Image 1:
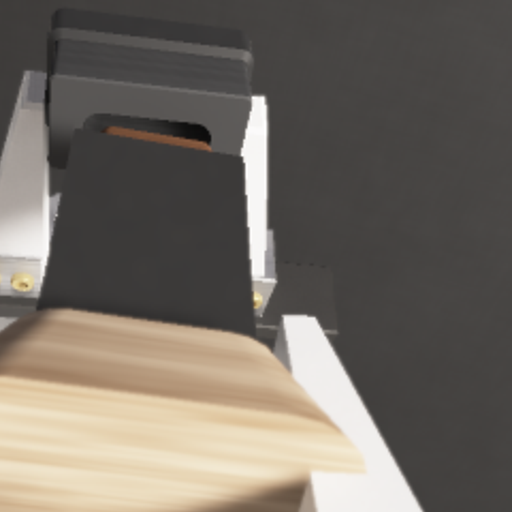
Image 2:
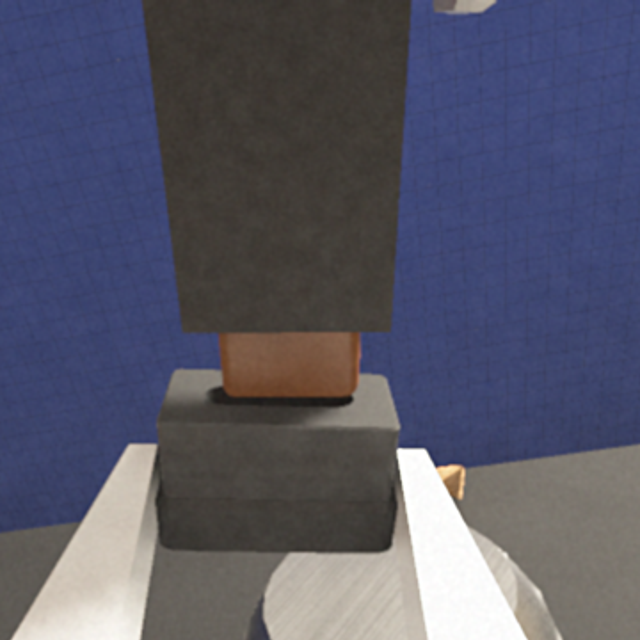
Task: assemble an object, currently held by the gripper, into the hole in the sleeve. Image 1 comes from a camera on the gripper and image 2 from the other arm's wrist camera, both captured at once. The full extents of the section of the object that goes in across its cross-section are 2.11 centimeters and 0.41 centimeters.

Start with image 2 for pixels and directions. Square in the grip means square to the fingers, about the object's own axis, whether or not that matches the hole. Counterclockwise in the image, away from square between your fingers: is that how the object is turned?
No
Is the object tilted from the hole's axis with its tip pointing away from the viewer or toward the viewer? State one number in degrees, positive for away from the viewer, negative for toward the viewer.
-1
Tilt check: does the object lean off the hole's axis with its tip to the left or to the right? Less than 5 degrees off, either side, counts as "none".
none
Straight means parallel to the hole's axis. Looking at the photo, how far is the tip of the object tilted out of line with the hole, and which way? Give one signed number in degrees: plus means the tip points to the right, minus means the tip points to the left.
3°
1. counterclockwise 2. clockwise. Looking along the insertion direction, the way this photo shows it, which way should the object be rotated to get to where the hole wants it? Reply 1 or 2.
1
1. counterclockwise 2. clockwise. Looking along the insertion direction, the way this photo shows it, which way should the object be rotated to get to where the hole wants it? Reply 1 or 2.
1
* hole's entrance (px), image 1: [147, 134]
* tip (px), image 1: [156, 143]
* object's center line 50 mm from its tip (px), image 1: [141, 338]
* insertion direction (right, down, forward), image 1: [-0.03, -0.74, 0.67]
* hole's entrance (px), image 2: [279, 396]
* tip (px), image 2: [290, 390]
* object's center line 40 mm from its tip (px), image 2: [282, 90]
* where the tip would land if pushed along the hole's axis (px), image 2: [290, 398]
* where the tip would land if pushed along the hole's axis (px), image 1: [156, 139]
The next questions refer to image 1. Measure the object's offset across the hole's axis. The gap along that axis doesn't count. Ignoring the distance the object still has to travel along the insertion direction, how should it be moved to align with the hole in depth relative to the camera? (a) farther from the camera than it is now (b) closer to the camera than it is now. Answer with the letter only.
b
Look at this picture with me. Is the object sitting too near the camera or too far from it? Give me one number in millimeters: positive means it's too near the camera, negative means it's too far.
-0.9 mm
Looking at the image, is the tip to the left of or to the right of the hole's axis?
right
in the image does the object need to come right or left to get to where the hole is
left
